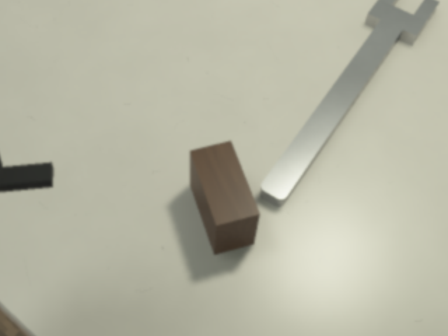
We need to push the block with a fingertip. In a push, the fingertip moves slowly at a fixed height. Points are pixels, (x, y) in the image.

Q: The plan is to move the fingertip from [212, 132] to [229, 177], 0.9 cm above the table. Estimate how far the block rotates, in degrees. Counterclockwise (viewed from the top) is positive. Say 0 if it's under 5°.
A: -10
